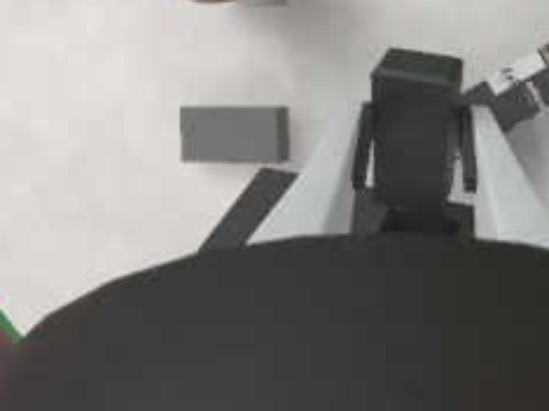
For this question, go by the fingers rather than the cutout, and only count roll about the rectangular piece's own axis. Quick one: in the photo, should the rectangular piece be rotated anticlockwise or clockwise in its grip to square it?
It should be rotated anticlockwise in its grip.

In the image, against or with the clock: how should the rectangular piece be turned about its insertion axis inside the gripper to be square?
against the clock

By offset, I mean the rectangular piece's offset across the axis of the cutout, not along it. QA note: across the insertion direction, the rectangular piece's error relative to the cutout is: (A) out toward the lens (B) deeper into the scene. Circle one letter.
B

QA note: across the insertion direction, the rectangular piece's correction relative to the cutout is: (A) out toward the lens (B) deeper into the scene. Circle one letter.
A

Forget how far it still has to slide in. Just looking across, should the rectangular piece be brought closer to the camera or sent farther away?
closer

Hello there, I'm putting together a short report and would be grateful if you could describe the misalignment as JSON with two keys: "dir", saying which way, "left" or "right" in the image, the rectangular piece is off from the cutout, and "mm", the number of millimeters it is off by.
{"dir": "left", "mm": 1.6}

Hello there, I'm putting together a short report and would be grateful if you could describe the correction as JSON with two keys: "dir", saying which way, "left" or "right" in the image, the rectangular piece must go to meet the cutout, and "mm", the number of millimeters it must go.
{"dir": "right", "mm": 1.6}
